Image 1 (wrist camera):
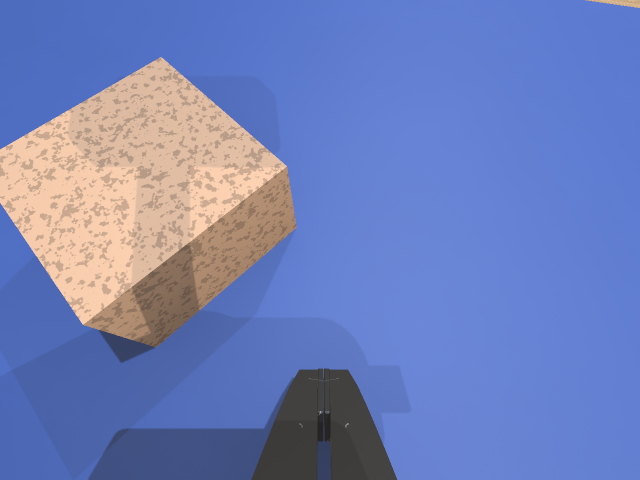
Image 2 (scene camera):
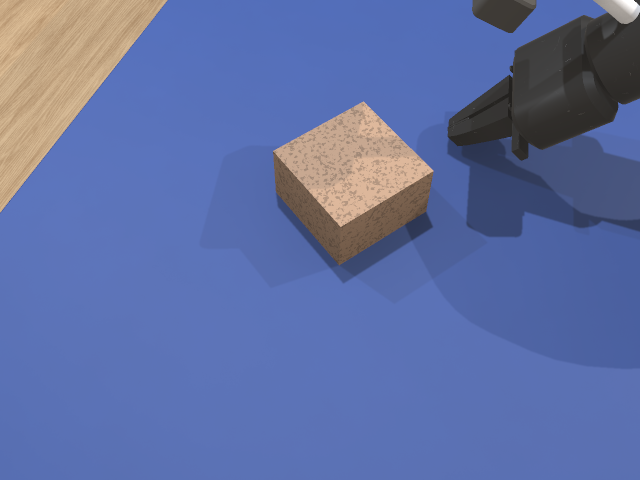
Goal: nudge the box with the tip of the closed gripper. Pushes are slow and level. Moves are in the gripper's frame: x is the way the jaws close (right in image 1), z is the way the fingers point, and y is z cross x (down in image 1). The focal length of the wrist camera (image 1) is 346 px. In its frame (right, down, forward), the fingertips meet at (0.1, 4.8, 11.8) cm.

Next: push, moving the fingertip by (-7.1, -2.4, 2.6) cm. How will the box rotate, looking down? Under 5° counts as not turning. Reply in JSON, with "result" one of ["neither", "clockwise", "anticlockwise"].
{"result": "clockwise"}
